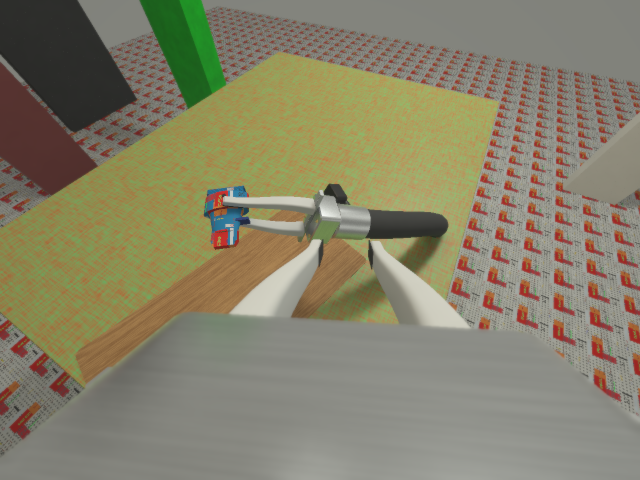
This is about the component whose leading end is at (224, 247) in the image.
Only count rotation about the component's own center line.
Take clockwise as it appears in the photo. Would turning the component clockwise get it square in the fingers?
yes
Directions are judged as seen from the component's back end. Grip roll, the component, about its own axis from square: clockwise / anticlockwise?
clockwise
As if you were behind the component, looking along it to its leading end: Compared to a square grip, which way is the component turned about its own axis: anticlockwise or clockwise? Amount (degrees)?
clockwise, 21°
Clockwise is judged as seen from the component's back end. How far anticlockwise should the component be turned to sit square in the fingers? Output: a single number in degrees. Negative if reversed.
+21
